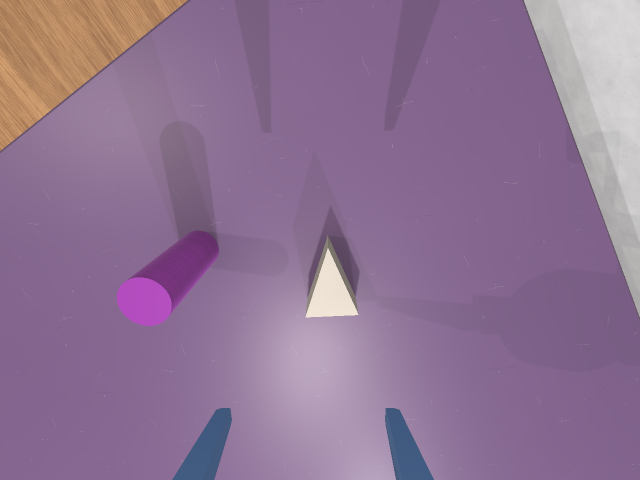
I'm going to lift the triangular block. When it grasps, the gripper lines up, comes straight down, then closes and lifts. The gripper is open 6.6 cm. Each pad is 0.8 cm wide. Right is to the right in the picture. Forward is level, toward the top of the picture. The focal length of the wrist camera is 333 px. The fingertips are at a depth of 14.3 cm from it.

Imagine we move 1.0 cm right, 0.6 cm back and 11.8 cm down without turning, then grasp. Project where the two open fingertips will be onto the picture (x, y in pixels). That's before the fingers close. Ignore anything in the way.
(285, 295) and (371, 294)

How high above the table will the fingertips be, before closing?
0.7 cm

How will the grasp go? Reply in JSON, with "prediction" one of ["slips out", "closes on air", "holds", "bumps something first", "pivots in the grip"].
{"prediction": "holds"}

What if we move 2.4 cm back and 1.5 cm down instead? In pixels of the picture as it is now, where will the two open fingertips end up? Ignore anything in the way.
(242, 427) and (376, 427)

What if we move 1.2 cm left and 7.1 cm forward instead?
(181, 259) and (363, 258)

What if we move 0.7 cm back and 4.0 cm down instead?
(251, 364) and (372, 364)

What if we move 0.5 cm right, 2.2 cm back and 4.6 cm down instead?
(263, 379) and (377, 379)
